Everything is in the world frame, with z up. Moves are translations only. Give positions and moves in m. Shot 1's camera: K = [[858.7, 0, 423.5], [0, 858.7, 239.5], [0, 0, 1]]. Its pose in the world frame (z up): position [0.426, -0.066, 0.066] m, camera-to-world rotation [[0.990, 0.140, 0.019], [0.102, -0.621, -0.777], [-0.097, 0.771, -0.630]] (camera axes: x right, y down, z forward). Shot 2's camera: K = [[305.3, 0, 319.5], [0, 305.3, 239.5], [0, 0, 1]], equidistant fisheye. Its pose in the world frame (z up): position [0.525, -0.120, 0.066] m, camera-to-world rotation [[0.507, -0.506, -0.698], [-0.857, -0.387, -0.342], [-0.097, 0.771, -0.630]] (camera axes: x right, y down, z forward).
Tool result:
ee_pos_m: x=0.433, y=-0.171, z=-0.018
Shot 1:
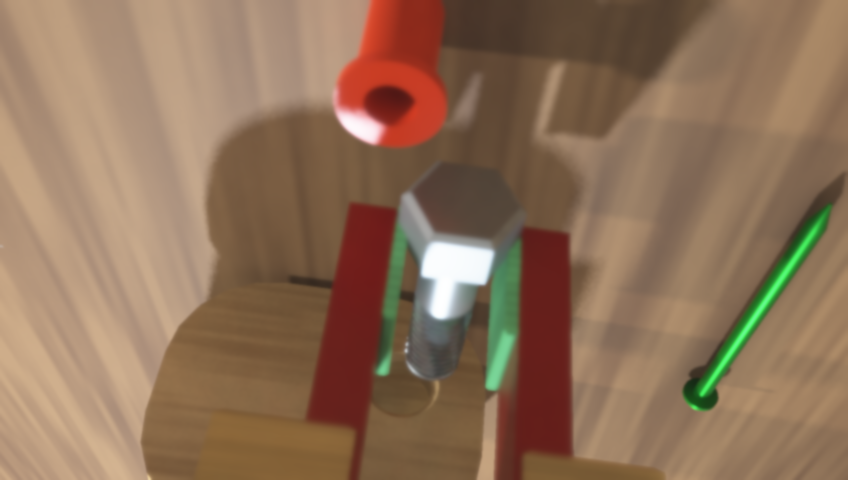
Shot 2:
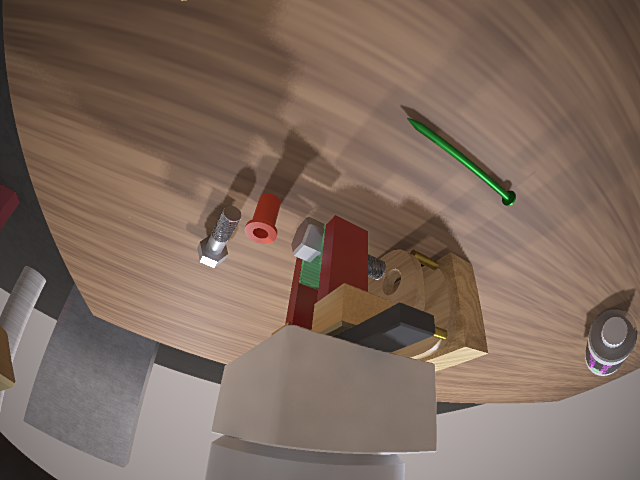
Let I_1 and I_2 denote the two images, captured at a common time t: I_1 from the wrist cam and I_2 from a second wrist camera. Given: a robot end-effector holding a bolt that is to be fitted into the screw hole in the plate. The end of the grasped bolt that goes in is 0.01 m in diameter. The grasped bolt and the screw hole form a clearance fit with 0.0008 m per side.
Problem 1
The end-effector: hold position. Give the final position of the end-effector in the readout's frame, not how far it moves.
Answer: x=0.433, y=-0.171, z=-0.018
